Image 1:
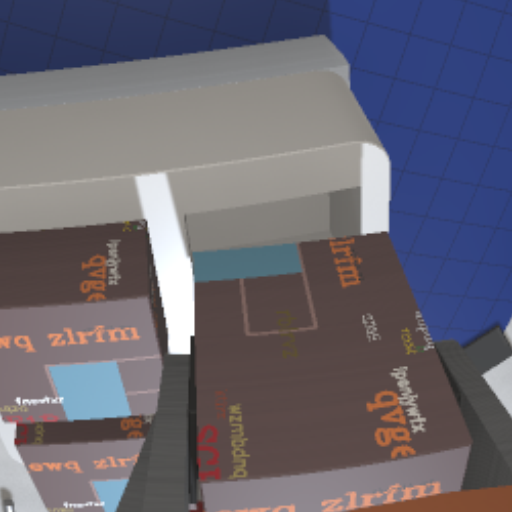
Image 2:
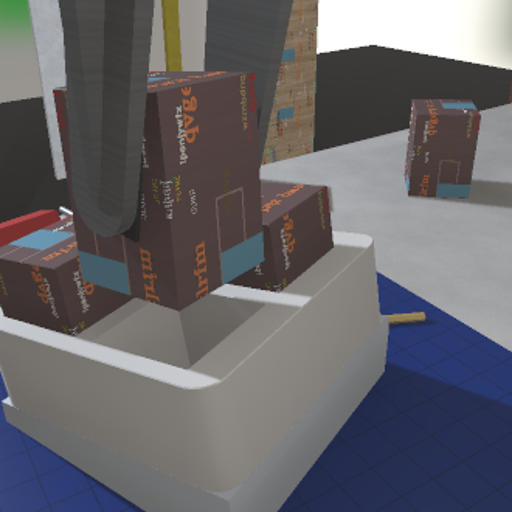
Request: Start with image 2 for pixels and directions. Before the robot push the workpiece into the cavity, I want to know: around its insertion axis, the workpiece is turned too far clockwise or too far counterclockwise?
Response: Too far clockwise
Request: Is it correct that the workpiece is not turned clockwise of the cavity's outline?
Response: No
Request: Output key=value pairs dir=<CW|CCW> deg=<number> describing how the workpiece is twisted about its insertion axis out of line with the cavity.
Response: dir=CW deg=2
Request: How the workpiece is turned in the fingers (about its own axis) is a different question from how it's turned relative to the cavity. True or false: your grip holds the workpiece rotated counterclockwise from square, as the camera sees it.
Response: True
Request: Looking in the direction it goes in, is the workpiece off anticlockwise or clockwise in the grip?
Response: anticlockwise
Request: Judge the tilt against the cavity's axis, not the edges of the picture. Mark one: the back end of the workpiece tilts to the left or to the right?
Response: right
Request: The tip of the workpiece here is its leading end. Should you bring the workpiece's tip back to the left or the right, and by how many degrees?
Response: The right, 5°
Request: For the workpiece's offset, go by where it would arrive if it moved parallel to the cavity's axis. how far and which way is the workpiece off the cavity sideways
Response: 1.8 mm right
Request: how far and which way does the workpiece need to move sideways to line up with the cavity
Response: 1.8 mm left
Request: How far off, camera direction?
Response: 1.7 mm too close to the camera.
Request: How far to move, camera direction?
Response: 1.7 mm away from the camera.
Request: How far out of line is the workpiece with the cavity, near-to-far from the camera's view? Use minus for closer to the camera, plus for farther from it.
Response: -1.7 mm
